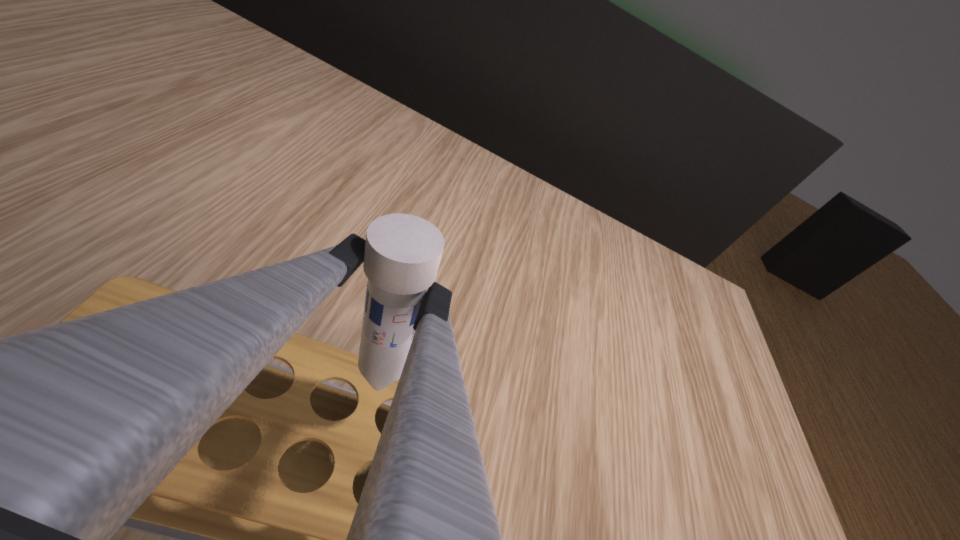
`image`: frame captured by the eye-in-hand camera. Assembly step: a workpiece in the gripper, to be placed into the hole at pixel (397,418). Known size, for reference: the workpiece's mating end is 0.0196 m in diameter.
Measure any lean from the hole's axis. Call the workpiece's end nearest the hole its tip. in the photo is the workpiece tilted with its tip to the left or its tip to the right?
right

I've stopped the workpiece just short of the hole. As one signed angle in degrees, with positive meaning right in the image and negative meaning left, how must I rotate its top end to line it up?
9°

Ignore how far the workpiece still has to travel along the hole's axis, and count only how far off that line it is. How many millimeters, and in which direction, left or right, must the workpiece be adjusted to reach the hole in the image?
15 mm, right

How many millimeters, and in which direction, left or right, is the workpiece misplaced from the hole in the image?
15 mm, left

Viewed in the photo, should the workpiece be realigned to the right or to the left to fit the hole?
Right
